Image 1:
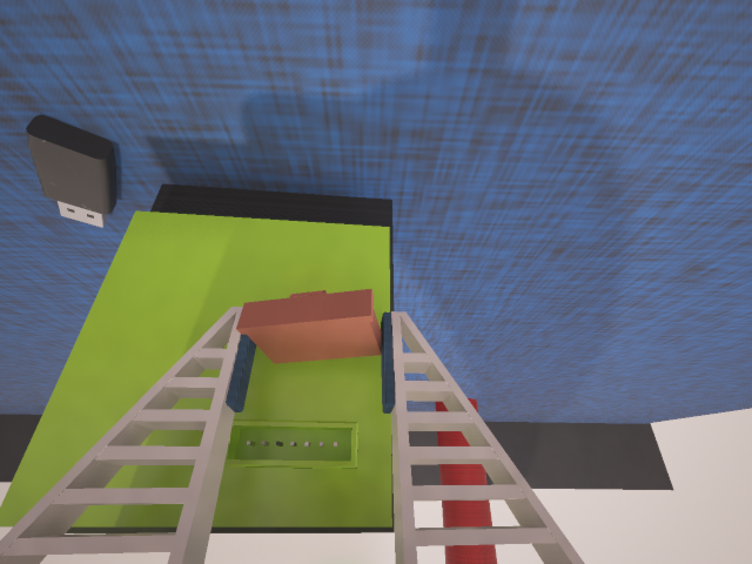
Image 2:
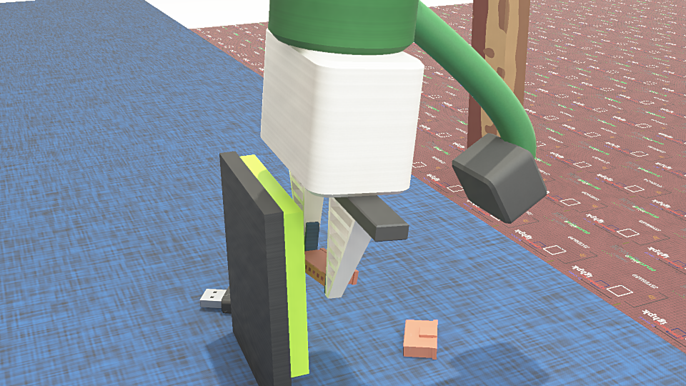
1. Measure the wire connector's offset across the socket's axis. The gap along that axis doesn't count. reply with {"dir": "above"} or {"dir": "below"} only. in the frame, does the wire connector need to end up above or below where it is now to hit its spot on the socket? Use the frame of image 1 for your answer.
{"dir": "below"}
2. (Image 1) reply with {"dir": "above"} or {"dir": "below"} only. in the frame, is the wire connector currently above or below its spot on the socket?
{"dir": "above"}
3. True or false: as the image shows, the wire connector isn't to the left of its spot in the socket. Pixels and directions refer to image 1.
True
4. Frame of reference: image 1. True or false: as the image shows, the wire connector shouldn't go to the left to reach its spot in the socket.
False
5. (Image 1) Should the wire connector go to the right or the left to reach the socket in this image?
The left
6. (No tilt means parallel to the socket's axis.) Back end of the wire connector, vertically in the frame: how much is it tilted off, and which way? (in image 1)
11.0°, up
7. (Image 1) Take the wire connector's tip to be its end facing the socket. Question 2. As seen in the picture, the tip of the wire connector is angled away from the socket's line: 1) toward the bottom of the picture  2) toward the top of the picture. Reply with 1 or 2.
1
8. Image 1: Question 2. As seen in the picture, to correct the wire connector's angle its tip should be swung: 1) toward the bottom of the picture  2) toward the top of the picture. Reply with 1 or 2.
2
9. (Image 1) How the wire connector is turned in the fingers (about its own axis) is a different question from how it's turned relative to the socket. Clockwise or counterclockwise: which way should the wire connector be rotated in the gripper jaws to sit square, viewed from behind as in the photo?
Counterclockwise
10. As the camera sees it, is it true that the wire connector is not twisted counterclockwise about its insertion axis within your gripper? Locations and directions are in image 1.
Yes
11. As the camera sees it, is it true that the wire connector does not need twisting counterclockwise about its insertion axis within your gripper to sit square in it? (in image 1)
No
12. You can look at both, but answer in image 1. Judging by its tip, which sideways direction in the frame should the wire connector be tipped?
Left
